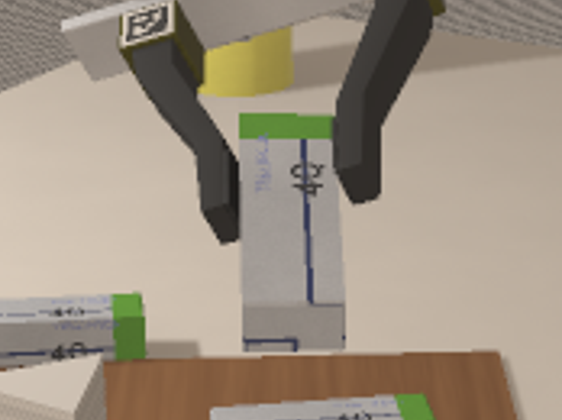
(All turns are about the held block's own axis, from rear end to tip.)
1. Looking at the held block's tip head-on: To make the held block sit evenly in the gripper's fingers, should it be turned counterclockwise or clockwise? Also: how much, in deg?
counterclockwise, 22°

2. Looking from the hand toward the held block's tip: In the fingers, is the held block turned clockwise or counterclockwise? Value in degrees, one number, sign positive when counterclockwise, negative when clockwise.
+22
